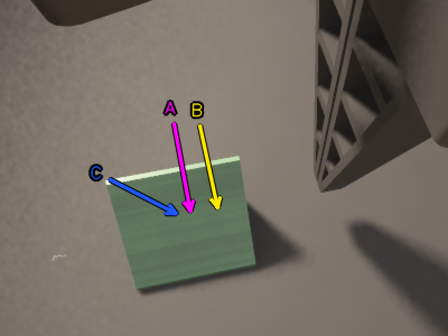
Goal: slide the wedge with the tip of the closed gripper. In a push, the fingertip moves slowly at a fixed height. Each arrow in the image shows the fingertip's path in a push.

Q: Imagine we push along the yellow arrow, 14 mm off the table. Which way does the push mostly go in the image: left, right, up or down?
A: down

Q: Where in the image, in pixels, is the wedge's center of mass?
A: (185, 219)

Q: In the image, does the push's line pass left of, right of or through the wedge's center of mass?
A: Right of it

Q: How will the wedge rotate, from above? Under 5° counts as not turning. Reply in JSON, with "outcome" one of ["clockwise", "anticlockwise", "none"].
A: {"outcome": "clockwise"}
